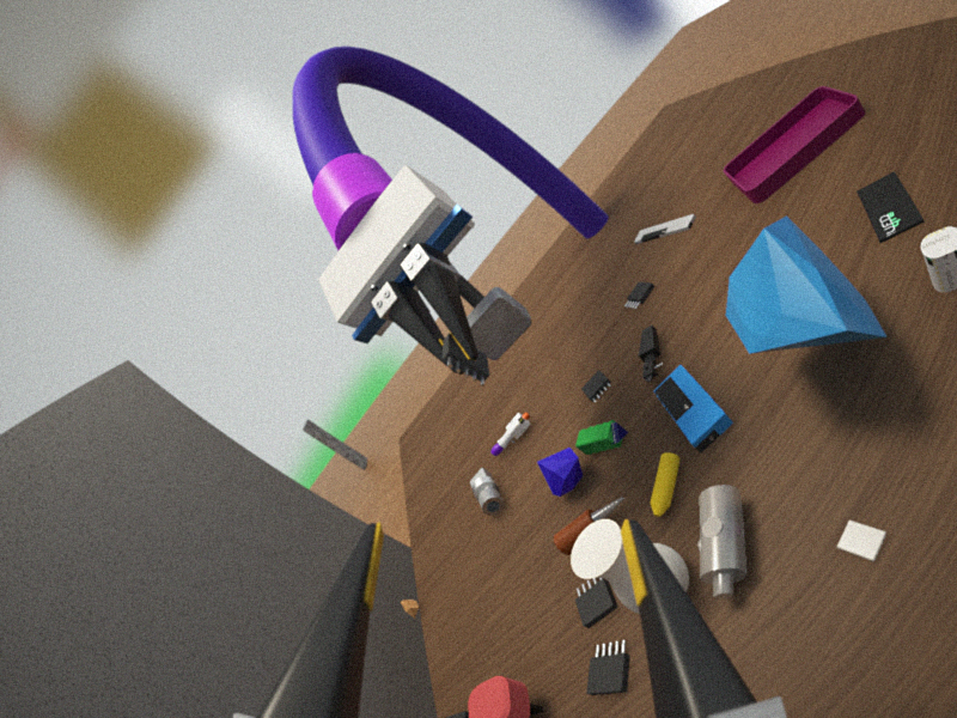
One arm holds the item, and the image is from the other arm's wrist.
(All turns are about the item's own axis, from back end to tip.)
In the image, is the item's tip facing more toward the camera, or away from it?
Toward

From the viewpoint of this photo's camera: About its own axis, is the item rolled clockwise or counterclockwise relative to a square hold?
Counterclockwise

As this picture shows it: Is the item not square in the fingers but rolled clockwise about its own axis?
No

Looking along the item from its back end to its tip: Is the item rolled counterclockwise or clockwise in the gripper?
Clockwise

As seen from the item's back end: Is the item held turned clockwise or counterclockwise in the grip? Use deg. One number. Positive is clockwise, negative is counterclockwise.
6
